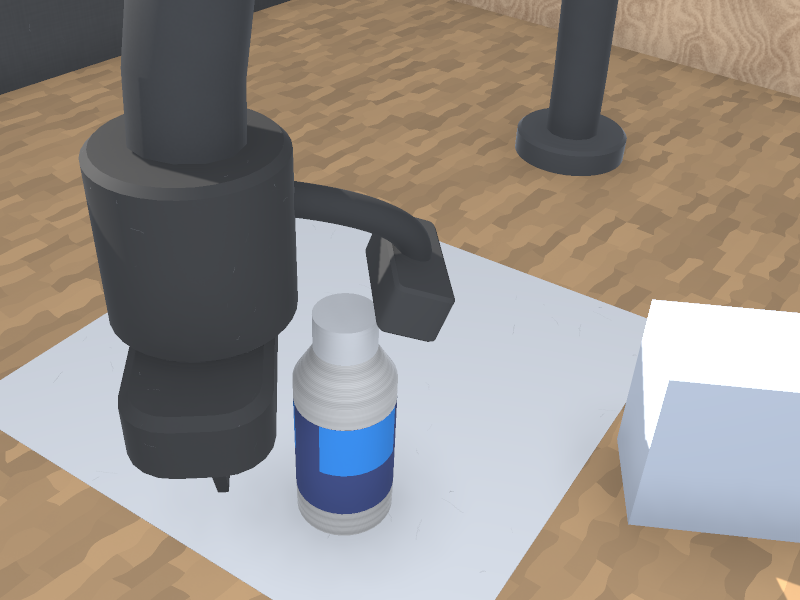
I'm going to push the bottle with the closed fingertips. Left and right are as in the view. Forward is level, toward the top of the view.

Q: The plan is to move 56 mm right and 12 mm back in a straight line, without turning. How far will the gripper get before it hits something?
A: About 12 mm
